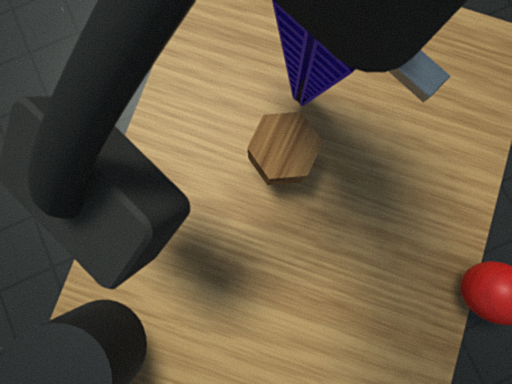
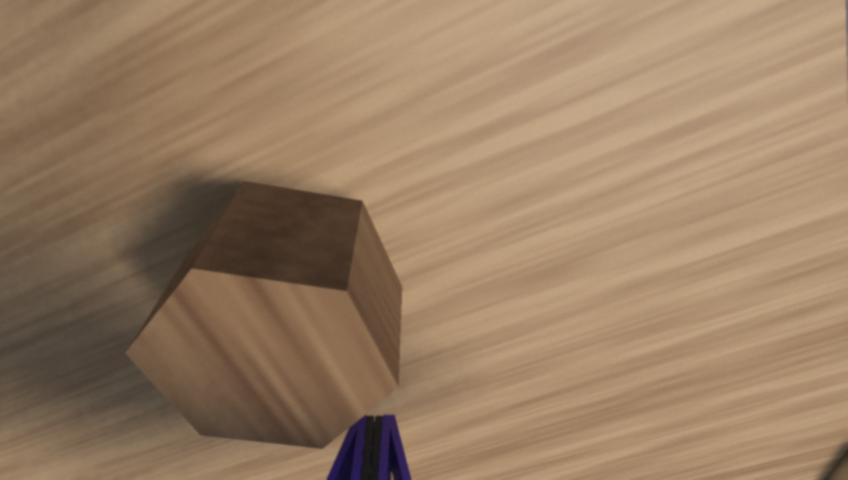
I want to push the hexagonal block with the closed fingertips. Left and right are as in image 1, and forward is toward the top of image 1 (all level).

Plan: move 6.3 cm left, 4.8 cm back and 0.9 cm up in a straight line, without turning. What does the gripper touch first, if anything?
The hexagonal block
